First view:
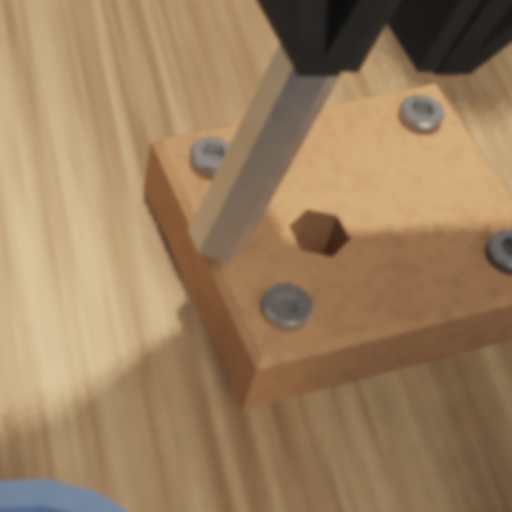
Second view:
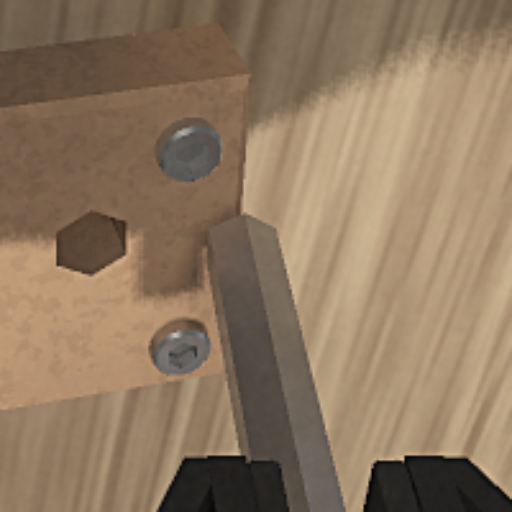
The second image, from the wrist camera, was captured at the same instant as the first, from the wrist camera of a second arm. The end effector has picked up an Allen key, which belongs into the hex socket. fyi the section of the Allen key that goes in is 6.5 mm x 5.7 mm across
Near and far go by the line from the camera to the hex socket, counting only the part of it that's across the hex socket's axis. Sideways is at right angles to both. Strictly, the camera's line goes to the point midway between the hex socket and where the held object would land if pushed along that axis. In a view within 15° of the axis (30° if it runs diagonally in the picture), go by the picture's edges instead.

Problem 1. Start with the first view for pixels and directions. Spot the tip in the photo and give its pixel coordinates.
(215, 241)
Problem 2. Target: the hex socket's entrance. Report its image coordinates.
(319, 232)
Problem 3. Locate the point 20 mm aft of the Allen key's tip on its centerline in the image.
(283, 110)
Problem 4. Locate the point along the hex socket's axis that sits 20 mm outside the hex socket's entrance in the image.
(364, 109)
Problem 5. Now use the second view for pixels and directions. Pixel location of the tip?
(240, 240)
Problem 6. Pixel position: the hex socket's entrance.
(91, 243)
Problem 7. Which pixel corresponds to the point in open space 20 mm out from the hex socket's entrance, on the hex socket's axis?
(158, 409)
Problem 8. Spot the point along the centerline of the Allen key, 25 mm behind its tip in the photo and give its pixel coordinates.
(286, 460)
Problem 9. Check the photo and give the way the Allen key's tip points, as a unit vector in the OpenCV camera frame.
[0.00, -0.58, 0.81]
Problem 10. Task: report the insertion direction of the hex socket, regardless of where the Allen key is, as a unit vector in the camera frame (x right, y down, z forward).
[-0.20, -0.56, 0.80]
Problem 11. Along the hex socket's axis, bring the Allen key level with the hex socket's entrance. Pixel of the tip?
(234, 229)
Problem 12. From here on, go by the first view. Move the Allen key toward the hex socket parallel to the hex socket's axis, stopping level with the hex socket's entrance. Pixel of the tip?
(212, 250)
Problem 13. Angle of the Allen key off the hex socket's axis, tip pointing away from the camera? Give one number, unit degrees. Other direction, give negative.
-7
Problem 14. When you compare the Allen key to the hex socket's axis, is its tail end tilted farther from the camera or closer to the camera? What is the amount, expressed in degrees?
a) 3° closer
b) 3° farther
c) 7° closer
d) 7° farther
d
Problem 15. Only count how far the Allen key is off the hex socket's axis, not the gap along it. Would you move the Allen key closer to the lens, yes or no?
No
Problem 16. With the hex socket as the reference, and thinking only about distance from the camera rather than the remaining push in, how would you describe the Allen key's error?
Closer to the camera than the target
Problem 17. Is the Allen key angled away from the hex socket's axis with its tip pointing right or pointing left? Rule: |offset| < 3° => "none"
left
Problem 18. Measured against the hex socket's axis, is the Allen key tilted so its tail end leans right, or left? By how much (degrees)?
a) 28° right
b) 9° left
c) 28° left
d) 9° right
d
